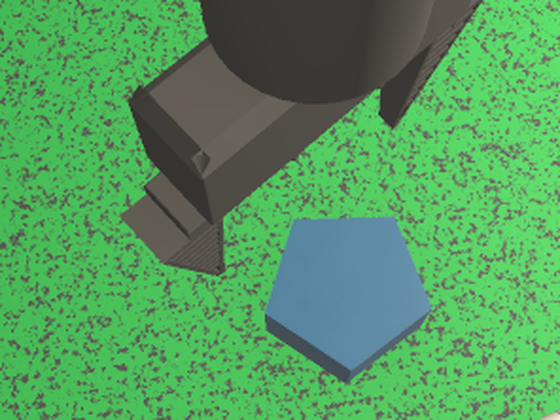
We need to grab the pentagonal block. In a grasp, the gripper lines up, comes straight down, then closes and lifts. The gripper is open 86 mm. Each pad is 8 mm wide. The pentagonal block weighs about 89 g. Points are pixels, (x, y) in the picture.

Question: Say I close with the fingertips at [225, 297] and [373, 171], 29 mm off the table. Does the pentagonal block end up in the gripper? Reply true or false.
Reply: false
